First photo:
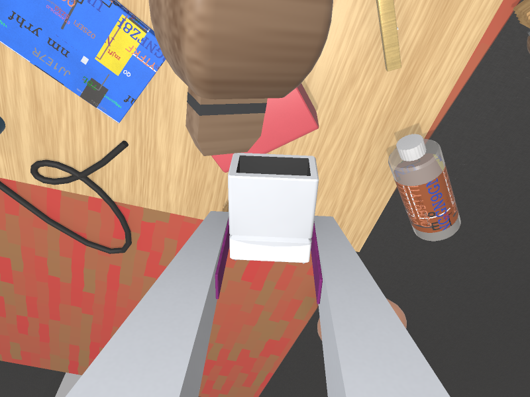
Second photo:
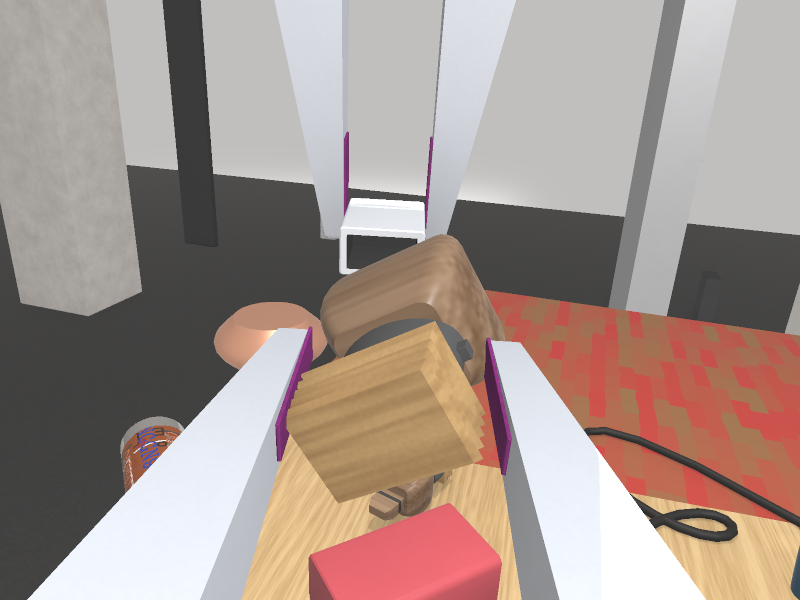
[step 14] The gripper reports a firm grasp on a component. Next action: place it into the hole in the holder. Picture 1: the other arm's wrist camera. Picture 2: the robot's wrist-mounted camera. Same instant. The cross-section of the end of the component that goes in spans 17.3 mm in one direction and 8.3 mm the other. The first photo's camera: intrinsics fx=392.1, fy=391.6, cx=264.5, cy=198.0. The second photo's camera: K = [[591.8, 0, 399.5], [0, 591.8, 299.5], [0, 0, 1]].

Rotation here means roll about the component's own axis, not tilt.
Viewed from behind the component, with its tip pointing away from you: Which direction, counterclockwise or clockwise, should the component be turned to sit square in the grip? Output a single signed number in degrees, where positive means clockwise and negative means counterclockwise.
31
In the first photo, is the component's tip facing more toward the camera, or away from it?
Away
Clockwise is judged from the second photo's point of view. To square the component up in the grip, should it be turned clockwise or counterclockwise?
Clockwise
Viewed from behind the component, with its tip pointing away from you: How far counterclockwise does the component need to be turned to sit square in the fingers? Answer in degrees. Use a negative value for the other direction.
-31
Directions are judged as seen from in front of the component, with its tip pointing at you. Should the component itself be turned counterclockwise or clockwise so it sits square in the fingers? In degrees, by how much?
31° counterclockwise
